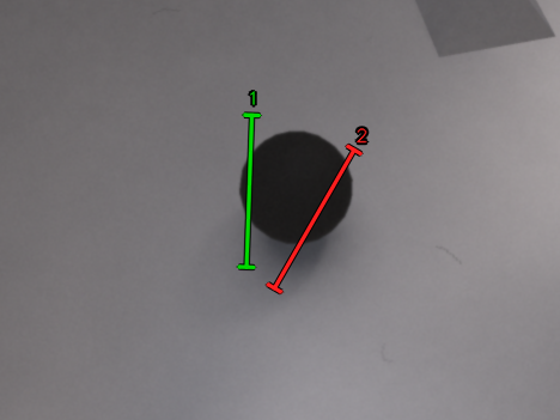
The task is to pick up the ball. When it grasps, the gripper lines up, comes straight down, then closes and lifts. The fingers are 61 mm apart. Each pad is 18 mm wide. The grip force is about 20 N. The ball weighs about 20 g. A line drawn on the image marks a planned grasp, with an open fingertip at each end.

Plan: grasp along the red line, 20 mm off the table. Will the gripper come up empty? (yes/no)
no
